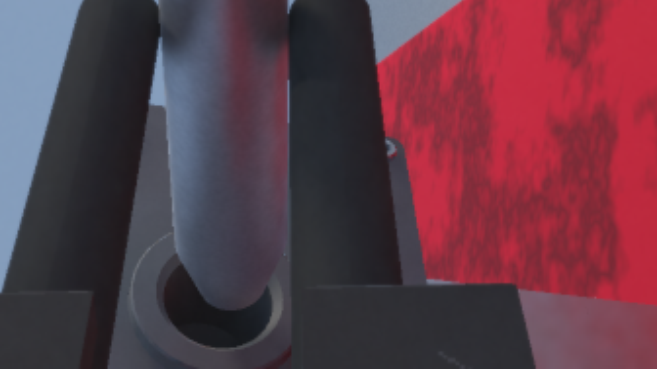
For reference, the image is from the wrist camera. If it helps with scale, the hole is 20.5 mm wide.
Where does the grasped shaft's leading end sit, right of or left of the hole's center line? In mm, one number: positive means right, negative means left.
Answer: 2

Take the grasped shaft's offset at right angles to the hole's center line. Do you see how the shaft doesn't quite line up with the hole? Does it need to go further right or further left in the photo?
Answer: It needs to go further left.
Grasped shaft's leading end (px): (232, 281)

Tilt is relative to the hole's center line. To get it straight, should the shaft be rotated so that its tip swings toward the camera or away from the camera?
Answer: Toward the camera

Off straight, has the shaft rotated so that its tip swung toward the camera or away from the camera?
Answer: Away from the camera
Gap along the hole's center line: 3 mm
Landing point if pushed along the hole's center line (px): (229, 291)
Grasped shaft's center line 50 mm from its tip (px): (226, 70)

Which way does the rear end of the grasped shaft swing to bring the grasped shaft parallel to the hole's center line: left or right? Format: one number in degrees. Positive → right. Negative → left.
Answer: 12

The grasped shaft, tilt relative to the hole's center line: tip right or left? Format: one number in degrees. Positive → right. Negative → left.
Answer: 12
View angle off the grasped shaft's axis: 39°
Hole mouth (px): (220, 293)

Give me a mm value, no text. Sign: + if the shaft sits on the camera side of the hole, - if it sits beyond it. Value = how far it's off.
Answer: -1

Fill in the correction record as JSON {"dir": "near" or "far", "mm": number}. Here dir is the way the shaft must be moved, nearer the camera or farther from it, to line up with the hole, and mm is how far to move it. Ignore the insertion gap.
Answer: {"dir": "near", "mm": 1}
